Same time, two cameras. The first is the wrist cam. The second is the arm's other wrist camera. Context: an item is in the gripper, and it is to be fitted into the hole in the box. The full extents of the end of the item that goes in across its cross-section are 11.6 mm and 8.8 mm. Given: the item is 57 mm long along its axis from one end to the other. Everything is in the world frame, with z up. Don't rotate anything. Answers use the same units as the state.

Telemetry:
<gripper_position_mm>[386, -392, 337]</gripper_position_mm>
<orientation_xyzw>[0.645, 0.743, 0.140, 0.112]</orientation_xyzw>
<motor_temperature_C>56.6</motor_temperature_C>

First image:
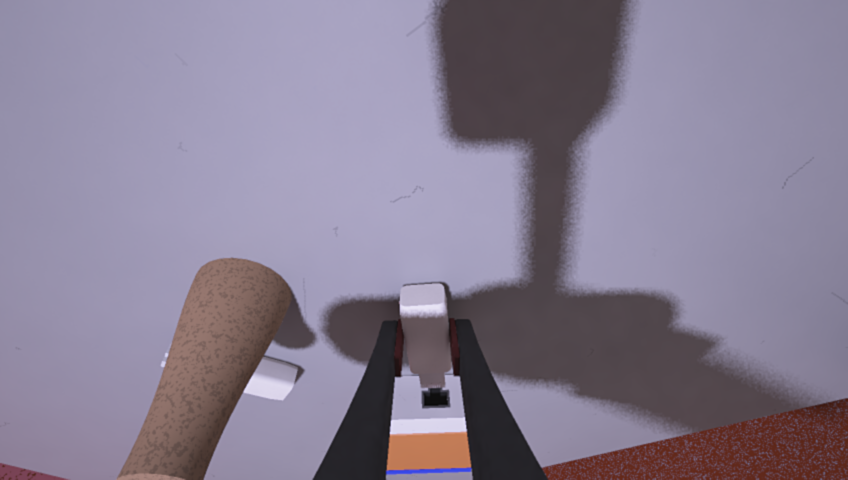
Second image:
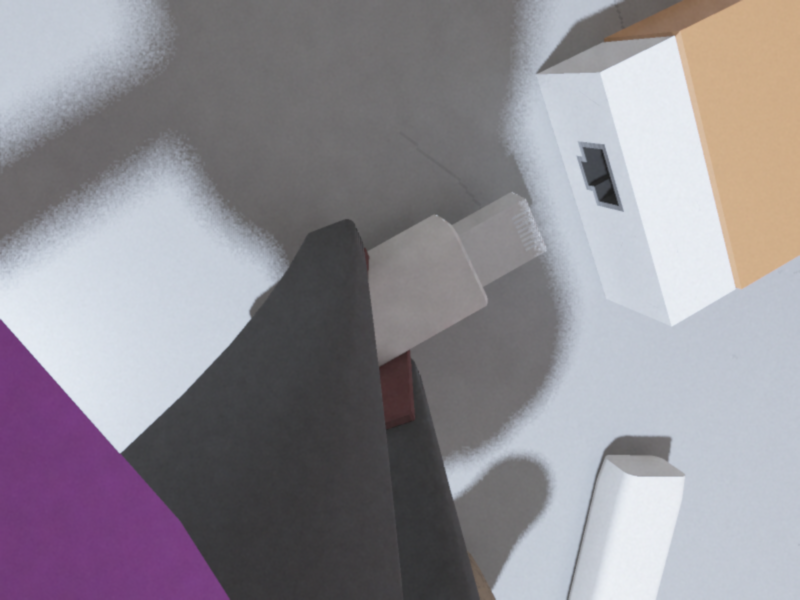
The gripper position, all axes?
[386, -392, 337]
